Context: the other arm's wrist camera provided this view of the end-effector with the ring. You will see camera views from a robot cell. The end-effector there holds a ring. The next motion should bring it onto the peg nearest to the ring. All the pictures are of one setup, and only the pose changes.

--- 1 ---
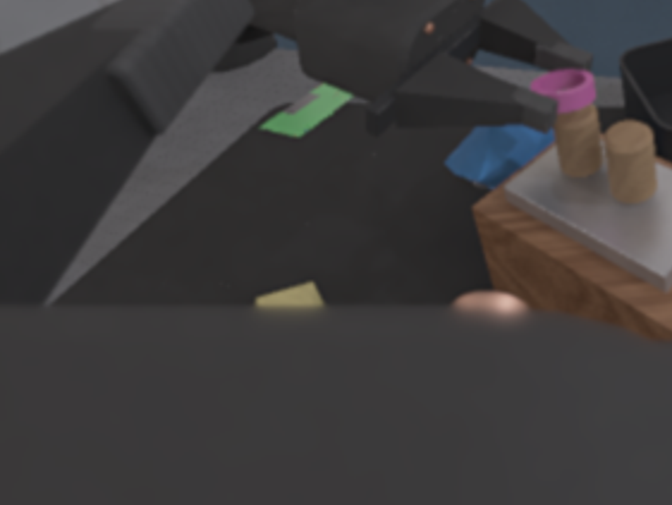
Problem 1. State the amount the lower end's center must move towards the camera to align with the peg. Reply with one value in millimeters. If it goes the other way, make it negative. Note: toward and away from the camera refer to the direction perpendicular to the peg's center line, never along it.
-4.0

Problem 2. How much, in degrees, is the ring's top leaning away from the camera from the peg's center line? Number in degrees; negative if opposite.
10

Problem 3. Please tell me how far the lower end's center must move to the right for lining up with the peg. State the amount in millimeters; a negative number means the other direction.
3.1

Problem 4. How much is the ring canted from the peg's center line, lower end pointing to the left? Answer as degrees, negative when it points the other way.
2

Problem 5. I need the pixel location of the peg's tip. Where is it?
(573, 111)

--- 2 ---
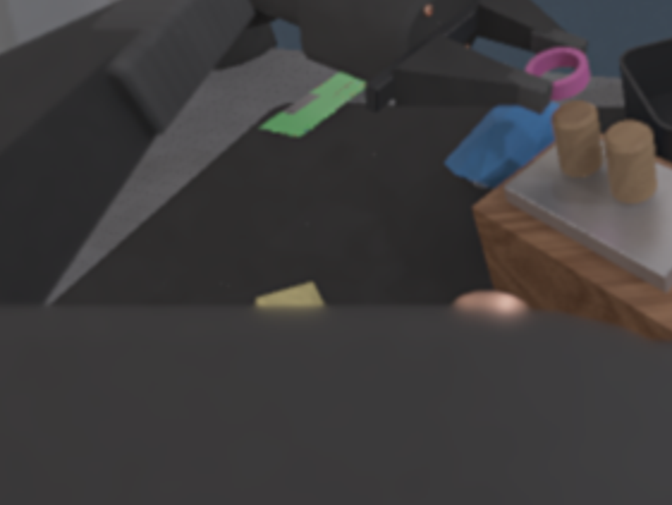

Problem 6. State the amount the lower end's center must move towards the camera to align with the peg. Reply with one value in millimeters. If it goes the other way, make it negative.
6.4

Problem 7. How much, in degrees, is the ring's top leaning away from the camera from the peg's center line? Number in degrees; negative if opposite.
-5

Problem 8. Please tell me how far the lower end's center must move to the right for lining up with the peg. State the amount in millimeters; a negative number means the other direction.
3.8

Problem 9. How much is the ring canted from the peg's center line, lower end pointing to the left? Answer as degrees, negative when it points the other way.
-3

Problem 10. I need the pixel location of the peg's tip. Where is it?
(573, 111)

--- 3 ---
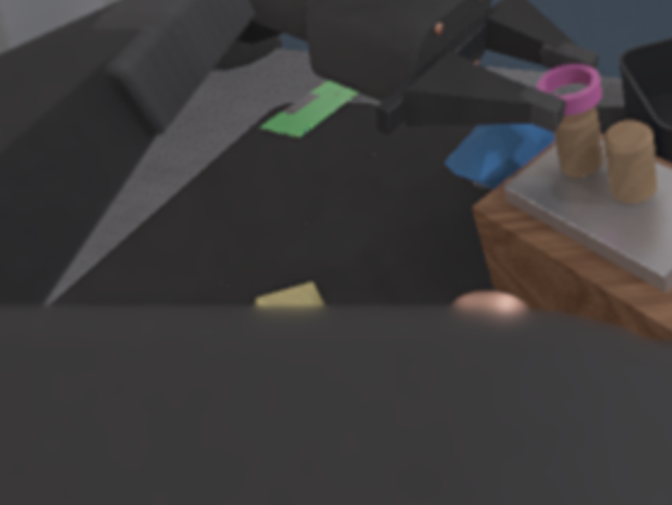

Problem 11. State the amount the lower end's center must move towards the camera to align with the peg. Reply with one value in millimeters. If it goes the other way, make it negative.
0.0

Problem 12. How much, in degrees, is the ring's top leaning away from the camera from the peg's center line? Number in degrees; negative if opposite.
0

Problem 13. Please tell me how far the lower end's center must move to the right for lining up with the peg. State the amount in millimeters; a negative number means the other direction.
0.0

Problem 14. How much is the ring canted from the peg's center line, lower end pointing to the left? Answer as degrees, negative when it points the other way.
0

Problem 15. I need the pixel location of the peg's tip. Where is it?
(573, 111)

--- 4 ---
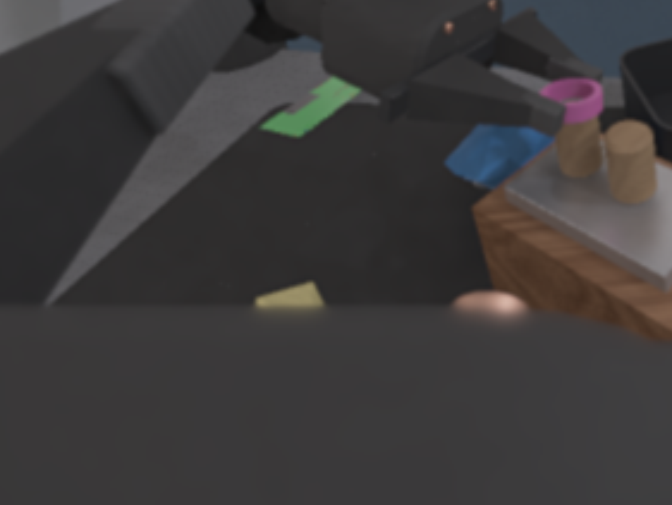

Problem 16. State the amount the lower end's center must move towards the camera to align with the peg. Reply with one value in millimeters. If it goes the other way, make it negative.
-1.8

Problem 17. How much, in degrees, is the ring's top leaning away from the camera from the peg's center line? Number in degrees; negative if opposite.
8

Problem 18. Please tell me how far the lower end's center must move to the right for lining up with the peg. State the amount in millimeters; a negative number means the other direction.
0.3

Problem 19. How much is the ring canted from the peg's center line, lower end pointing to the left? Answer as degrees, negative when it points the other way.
4

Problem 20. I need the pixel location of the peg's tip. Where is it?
(573, 111)
